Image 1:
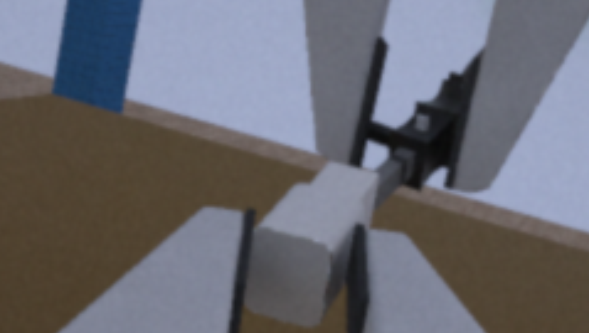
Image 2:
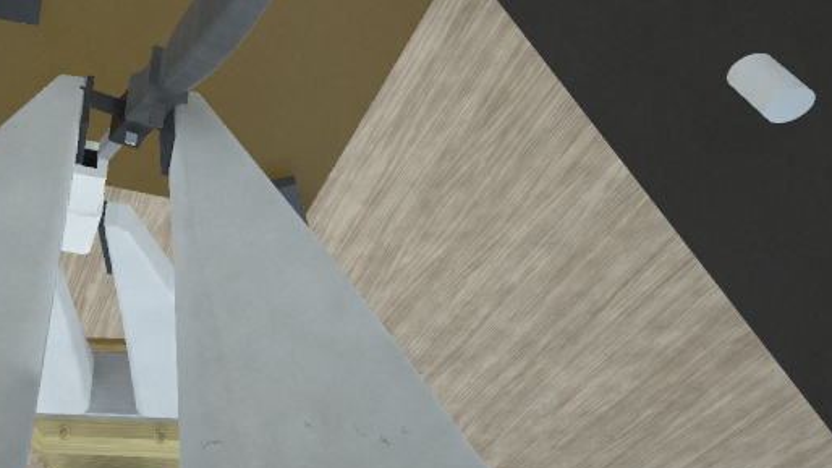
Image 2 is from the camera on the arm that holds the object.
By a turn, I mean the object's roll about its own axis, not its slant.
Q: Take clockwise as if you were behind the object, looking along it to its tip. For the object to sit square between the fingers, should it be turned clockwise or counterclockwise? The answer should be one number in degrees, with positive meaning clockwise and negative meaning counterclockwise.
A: -2

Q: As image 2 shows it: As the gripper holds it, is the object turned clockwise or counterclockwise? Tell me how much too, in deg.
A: Clockwise, 2 degrees
